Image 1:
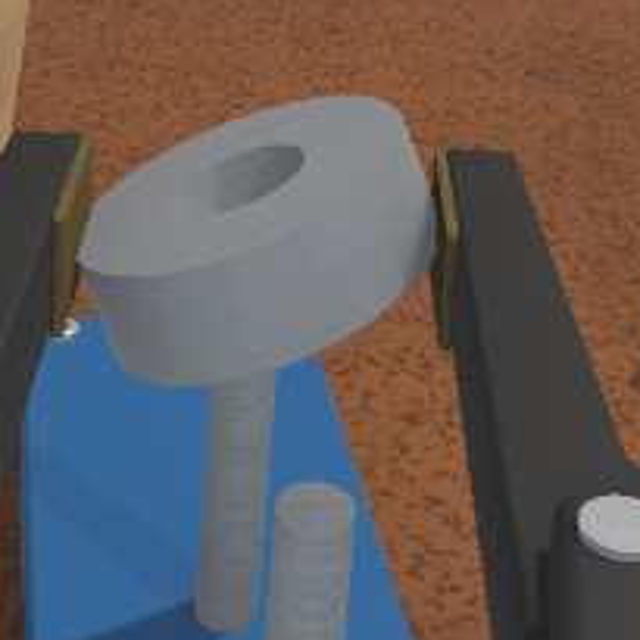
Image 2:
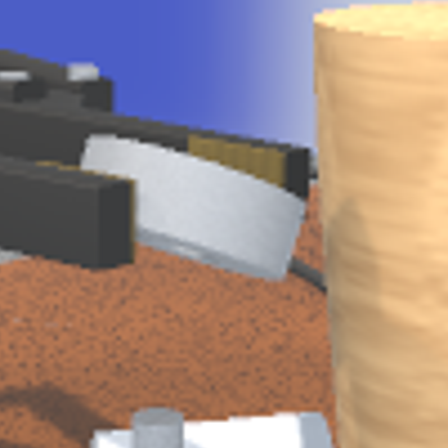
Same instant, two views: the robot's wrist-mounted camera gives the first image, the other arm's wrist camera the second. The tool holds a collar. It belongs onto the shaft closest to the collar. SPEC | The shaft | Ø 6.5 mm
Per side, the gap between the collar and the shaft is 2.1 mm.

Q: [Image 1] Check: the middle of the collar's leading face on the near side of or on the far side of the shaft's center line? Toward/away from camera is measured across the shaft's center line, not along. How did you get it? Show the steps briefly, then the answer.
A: Image 1: lower end at [278, 283], shaft at [316, 507]
Image 2: lower end at [175, 248], shaft at [157, 417]
Let g be the gap along the axis, d the offset away from image 1's camera, and s the offset to the right in image 1
s ≈ -4.5 mm
In image 1 it looks 15.6 mm out along the axis: 0.82 g + 0.58 d + 0.01 s = 15.6
In image 2 it looks 20.1 mm out along the axis: 0.94 g - 0.23 d - 0.26 s = 20.1
Solving: g = 19.9 mm, d = -1.1 mm
=> Near side
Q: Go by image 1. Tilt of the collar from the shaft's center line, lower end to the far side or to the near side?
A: Near side
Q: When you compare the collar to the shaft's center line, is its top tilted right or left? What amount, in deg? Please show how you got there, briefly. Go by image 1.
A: Lower end at [278, 283]
10 mm back along its center line: [235, 169]
If it were straight, that would be at [288, 164]
The difference has a component of 52.7 px left
At about 13.02 px/mm, that's 52.7 / 13.02 = 4.0 mm
Its top leans asin(4.0 / 10) = 24° that way, so its lower end points right
=> 24° left
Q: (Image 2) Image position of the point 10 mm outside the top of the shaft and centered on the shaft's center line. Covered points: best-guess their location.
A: [157, 338]
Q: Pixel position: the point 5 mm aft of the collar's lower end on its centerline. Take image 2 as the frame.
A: [187, 207]
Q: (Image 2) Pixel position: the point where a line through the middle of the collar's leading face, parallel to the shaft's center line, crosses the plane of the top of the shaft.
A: [175, 406]
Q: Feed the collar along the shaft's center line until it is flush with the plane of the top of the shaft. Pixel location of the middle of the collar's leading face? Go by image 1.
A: [260, 511]
